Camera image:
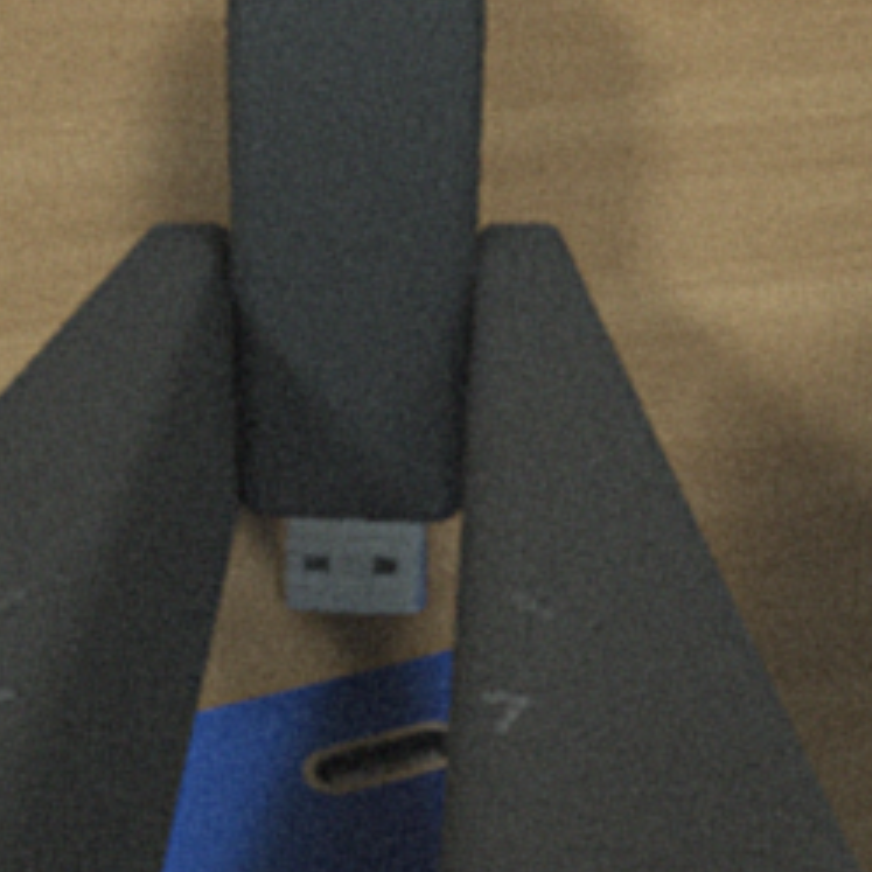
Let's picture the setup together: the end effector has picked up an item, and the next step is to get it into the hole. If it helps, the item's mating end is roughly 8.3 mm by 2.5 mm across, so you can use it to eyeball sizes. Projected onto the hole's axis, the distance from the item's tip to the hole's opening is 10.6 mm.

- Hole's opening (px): [386, 757]
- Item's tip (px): [352, 602]
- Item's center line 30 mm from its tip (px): [356, 88]
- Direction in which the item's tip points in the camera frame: [-0.04, 0.89, 0.46]
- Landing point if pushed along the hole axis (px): [357, 753]
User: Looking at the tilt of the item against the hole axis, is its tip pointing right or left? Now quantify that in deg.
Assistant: Left, 1.8°
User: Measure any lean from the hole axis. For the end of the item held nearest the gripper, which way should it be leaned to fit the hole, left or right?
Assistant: left
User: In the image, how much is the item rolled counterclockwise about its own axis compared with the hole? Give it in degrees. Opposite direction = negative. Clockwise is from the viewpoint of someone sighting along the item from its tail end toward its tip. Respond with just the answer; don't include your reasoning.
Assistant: -23.6
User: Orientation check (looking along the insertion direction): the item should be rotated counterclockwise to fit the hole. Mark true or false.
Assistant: True
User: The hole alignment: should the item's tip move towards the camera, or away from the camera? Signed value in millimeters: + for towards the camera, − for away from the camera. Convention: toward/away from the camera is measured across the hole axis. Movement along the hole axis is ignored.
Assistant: +0.5
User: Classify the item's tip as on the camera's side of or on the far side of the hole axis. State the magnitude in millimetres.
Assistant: Far side, 0.5 mm
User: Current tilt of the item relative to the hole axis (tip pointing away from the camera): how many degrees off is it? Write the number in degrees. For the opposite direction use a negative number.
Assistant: -0.6
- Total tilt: 1.9°
